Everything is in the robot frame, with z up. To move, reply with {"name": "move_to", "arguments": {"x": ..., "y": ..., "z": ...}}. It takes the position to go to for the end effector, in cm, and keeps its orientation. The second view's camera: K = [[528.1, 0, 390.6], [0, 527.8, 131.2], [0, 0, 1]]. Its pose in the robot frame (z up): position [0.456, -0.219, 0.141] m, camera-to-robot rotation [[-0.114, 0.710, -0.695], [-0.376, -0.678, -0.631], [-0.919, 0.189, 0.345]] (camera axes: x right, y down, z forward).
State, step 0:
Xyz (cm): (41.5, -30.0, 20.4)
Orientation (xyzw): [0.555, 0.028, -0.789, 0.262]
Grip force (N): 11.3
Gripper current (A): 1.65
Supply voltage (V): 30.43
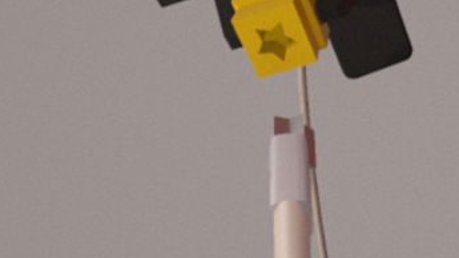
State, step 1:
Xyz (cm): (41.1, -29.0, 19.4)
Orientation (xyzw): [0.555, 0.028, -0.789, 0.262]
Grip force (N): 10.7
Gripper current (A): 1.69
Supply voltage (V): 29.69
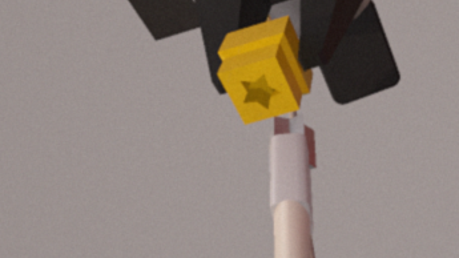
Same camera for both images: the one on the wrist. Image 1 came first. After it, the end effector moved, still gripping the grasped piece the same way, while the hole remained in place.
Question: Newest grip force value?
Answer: 10.7 N
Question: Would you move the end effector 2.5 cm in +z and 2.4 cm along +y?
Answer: {"name": "move_to", "arguments": {"x": 41.1, "y": -26.6, "z": 21.9}}
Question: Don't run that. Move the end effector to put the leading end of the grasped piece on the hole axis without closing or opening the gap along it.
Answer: {"name": "move_to", "arguments": {"x": 41.3, "y": -28.8, "z": 20.4}}
